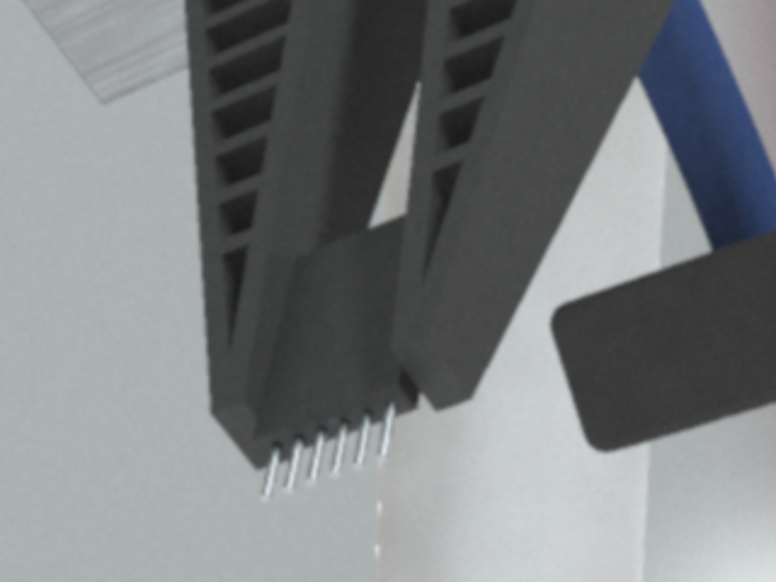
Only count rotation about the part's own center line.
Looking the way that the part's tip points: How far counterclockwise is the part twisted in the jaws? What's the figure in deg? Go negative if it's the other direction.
-1
